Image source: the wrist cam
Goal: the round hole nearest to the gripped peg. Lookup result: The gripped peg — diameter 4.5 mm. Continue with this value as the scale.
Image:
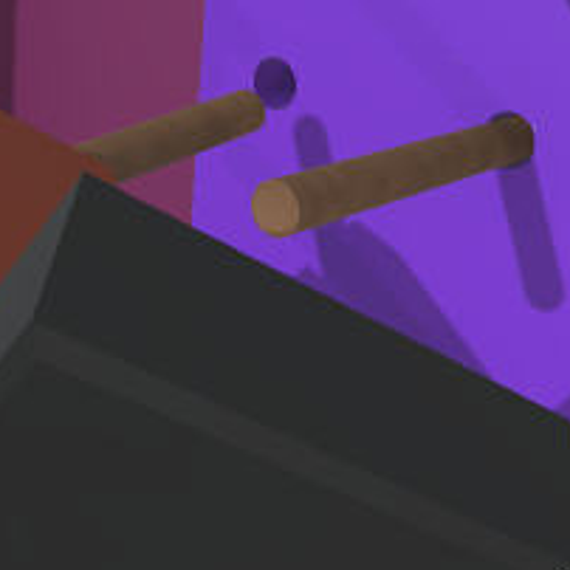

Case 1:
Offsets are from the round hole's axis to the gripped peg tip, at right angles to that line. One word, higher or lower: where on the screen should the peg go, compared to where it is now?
higher
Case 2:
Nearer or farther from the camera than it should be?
nearer
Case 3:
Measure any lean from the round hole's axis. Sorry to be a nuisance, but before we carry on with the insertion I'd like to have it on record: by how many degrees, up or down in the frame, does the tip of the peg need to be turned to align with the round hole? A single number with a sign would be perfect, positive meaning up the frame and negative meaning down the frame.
-6°
